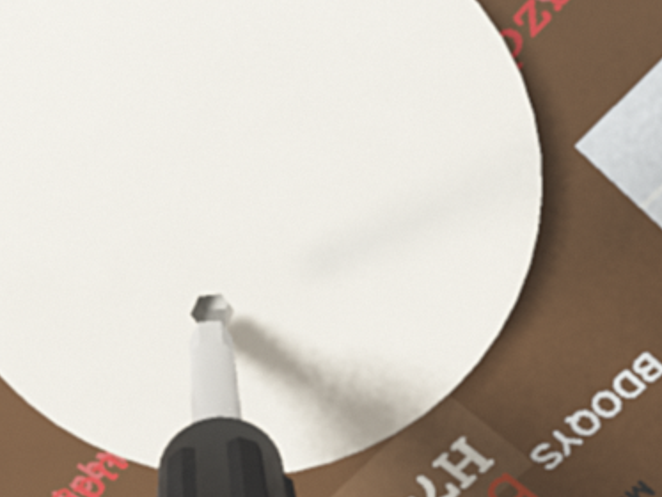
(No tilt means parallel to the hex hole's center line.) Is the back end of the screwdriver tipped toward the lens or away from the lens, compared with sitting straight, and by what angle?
Toward the lens, 5.7°

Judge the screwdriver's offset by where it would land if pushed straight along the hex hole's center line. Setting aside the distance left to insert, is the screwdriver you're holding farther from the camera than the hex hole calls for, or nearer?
Nearer

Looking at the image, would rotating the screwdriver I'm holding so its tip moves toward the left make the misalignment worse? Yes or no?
Yes

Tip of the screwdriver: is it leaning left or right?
Left.

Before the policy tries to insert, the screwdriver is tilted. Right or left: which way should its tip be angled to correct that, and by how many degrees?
Right, 2.3 degrees
